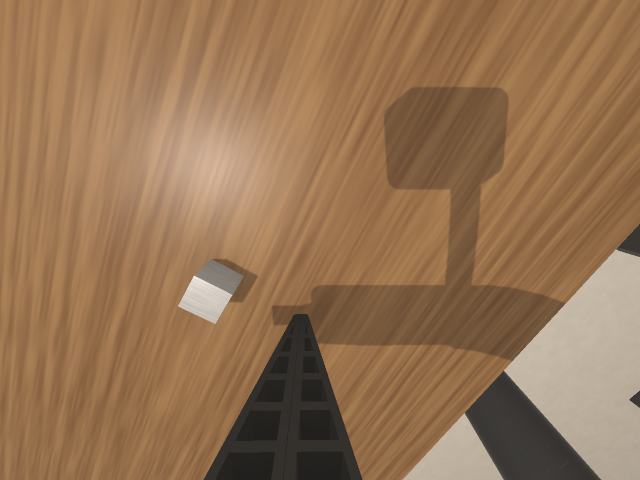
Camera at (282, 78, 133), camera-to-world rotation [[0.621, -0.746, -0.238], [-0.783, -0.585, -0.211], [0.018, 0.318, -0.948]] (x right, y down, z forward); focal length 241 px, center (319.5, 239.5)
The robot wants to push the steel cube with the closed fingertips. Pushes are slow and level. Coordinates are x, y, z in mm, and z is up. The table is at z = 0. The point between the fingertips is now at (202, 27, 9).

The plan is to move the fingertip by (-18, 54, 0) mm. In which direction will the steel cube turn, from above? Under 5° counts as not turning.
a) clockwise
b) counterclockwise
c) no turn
a
